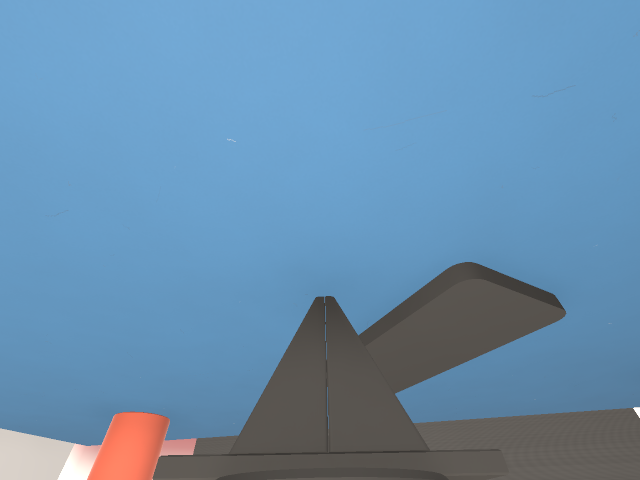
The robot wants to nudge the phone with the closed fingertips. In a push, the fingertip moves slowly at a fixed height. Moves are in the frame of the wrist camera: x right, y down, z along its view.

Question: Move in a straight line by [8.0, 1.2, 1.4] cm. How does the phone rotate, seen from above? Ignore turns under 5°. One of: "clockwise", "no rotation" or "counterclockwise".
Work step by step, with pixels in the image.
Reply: The push goes from [324, 299] to [477, 317].
In the image, it goes mostly right.
The center of mass is at [413, 349].
The push's line passes above the center of mass.
Pushing right, above the center of mass, turns it clockwise.
Answer: clockwise

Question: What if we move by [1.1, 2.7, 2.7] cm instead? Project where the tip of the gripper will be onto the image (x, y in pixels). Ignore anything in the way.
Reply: [342, 337]

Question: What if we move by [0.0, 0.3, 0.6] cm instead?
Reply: [324, 302]

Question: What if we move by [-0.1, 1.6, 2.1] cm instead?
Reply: [321, 321]
